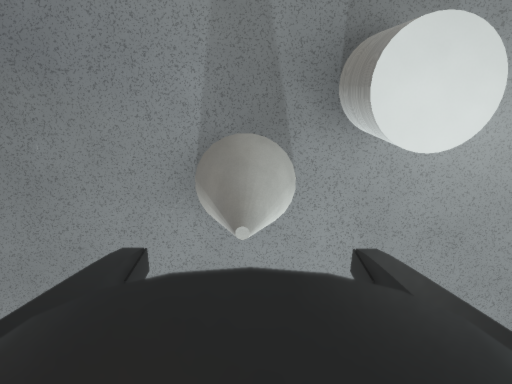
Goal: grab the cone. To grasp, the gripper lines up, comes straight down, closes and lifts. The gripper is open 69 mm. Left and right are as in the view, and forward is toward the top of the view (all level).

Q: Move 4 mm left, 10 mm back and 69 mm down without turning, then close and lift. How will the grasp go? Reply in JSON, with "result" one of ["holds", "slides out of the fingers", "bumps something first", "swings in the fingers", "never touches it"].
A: {"result": "holds"}

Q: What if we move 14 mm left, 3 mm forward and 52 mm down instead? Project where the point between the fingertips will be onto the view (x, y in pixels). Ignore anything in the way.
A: (222, 199)

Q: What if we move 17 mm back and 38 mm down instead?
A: (250, 250)
